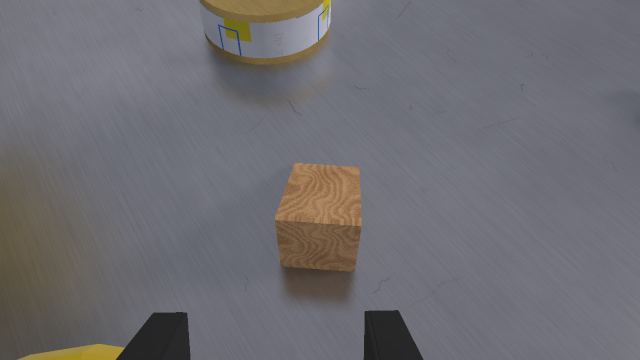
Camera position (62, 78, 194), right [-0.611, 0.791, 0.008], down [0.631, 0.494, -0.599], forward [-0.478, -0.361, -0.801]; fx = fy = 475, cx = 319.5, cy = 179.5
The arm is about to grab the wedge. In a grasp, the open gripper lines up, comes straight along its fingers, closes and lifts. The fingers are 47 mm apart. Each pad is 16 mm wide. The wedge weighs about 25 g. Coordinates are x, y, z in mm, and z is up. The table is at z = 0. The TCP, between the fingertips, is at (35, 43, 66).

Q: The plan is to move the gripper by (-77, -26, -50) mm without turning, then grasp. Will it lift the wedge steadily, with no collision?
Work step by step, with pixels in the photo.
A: Open fingertips: (300, 206) and (404, 205)
Their height above the table: 16 mm
Way in: a finger hits the wedge at (297, 221).
Answer: No.
